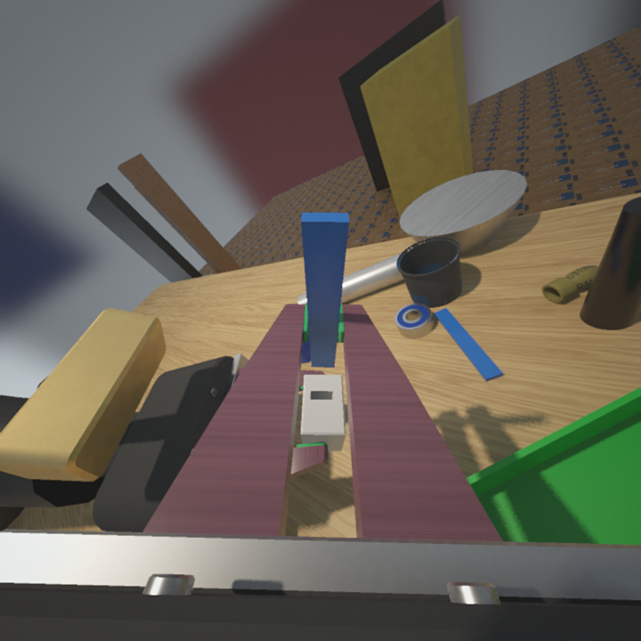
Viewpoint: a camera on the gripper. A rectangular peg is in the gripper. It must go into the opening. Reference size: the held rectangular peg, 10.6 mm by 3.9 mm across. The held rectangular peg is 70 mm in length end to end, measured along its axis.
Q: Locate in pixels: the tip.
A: [323, 363]
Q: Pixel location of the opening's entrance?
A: [321, 395]
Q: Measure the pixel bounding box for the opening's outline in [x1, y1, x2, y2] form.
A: [310, 390, 333, 399]
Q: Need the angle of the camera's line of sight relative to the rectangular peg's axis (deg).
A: 27
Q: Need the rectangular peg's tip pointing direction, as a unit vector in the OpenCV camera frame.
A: [0.00, 0.61, 0.79]
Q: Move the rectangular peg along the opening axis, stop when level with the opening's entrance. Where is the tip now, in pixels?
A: [322, 382]
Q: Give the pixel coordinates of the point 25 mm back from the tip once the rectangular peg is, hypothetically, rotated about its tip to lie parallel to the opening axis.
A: [323, 329]
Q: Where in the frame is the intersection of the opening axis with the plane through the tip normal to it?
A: [321, 377]
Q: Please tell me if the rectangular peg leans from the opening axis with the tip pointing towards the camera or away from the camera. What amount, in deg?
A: 4° away
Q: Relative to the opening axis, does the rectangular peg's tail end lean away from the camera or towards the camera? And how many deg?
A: 4° towards
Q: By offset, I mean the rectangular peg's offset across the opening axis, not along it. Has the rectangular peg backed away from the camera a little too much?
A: Yes
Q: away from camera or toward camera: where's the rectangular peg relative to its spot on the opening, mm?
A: away from camera, 7.1 mm
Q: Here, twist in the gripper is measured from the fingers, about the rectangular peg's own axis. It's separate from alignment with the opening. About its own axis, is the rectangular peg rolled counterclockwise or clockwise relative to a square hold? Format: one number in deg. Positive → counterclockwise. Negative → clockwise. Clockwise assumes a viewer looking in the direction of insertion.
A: 0
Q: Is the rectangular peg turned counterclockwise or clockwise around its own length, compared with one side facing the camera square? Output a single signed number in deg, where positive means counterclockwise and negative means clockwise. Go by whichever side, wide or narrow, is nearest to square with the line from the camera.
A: 0
